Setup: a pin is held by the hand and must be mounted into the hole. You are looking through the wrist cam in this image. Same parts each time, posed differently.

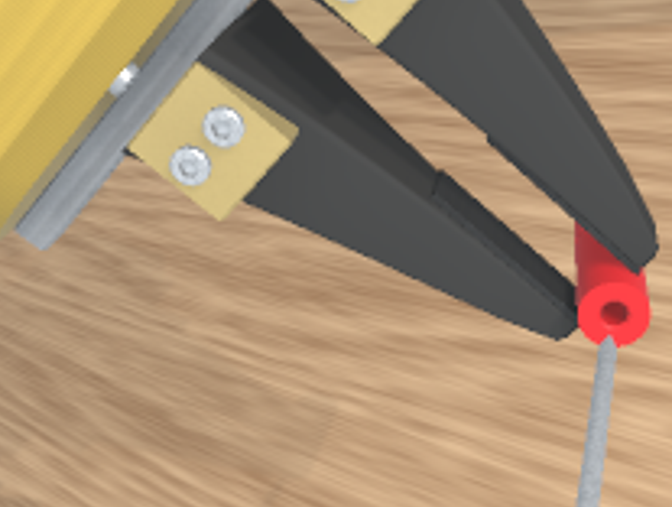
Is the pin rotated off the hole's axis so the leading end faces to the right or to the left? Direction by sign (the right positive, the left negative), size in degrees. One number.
6
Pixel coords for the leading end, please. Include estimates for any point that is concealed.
(609, 335)
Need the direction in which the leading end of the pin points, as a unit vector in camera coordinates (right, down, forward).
[0.10, -0.49, 0.87]

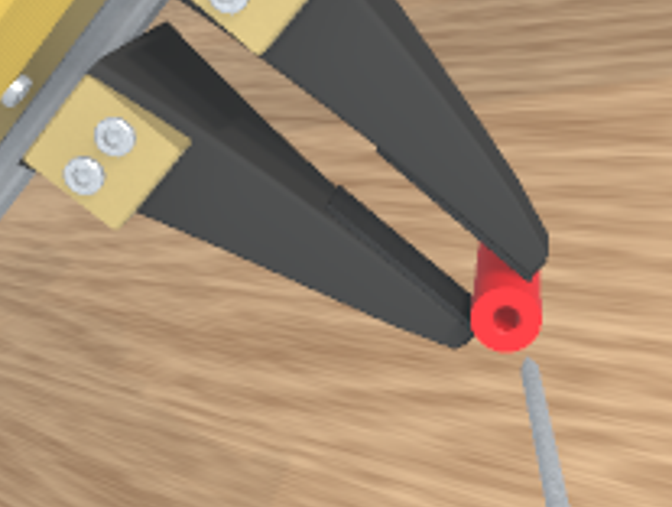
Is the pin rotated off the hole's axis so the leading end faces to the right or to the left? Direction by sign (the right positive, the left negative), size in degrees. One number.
-5
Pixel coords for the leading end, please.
(527, 357)
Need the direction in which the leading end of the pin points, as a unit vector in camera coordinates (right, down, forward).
[-0.11, -0.42, 0.90]

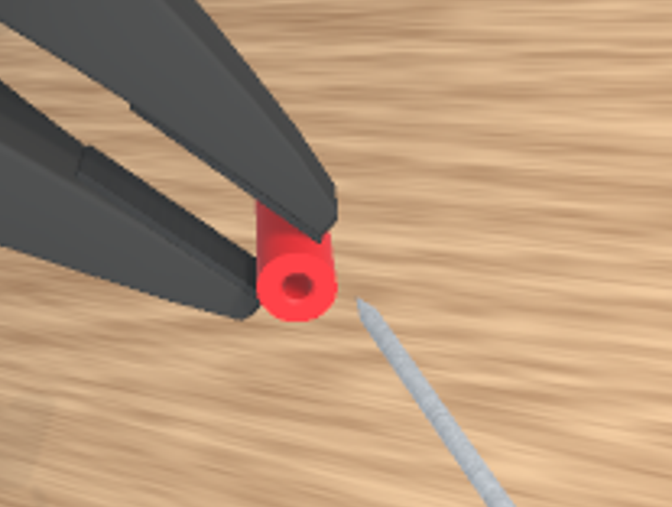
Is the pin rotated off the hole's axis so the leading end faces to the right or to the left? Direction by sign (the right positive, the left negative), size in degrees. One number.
-18
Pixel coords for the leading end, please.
(357, 298)
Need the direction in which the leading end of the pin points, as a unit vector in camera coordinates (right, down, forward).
[-0.50, -0.59, 0.63]

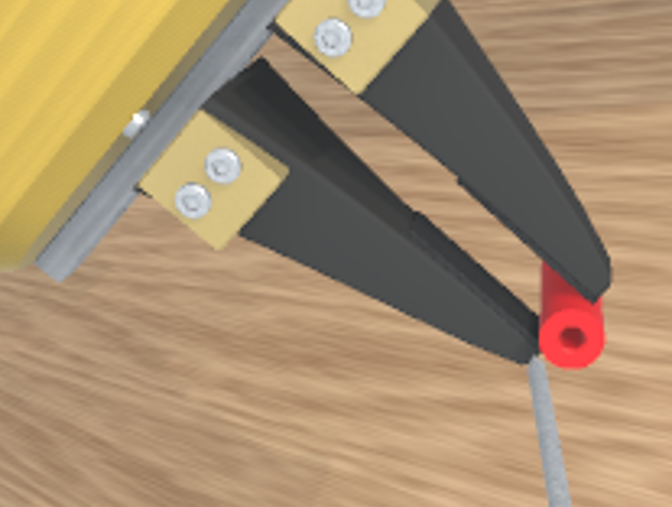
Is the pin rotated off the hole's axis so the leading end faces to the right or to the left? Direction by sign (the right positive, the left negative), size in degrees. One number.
-5
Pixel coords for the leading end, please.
(534, 356)
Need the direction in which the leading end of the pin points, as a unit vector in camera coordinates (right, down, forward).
[-0.09, -0.42, 0.90]

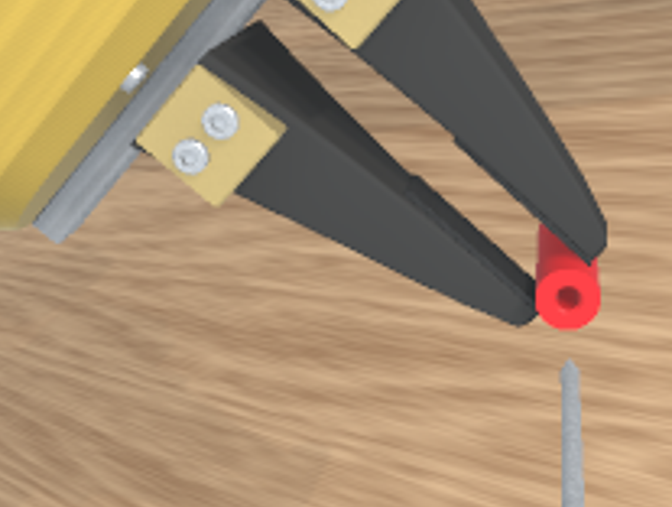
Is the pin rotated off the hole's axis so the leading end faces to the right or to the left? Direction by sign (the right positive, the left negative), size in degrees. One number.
0
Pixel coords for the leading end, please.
(569, 360)
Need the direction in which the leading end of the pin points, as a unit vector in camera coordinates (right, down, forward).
[0.00, -0.41, 0.91]

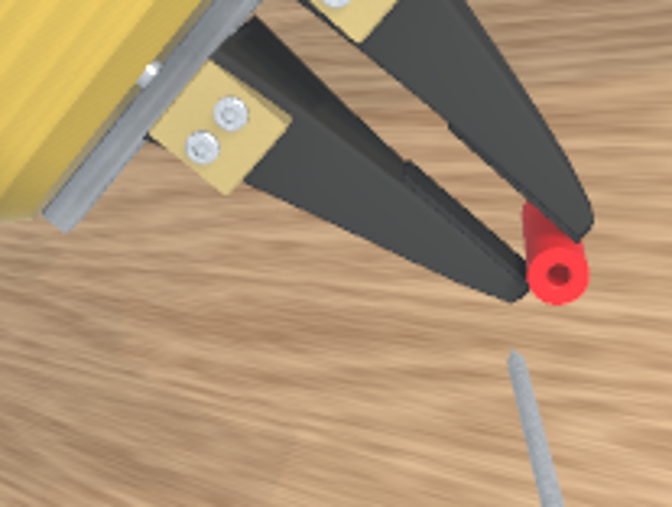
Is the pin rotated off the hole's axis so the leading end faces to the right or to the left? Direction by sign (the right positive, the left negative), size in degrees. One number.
-5
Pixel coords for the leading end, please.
(513, 350)
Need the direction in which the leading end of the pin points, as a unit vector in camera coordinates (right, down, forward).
[-0.14, -0.44, 0.88]

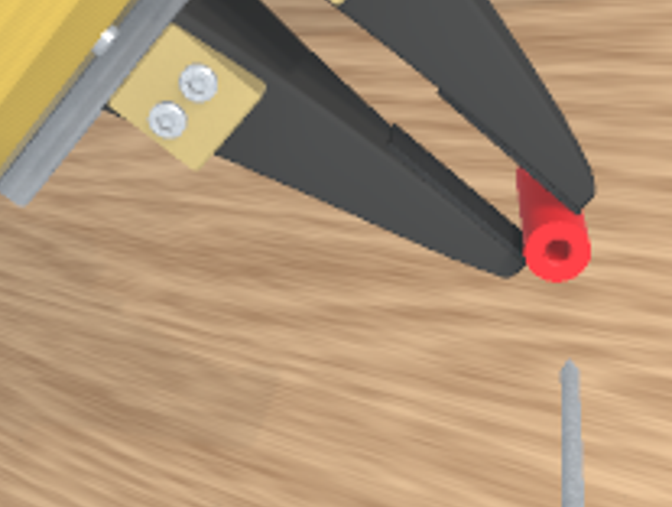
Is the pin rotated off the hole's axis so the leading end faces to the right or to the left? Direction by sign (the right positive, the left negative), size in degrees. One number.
3
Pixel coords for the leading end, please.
(569, 360)
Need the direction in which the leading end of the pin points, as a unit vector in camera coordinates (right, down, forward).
[0.00, -0.41, 0.91]

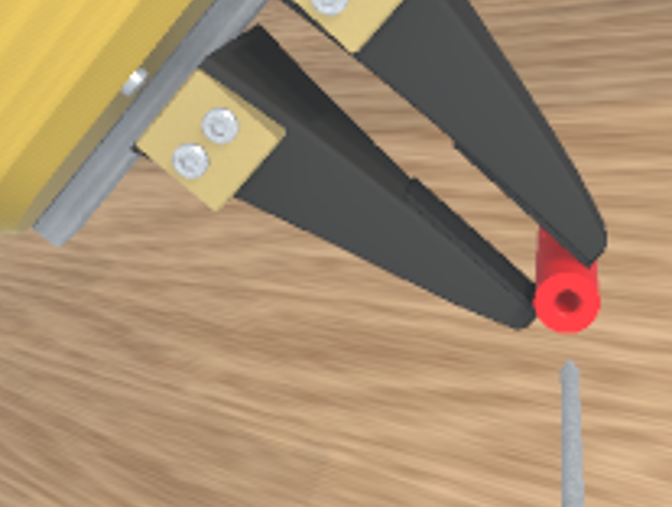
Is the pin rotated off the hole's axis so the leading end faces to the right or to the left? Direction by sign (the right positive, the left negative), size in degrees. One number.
0
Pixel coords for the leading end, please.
(569, 360)
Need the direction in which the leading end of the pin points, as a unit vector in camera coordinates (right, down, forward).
[0.00, -0.41, 0.91]
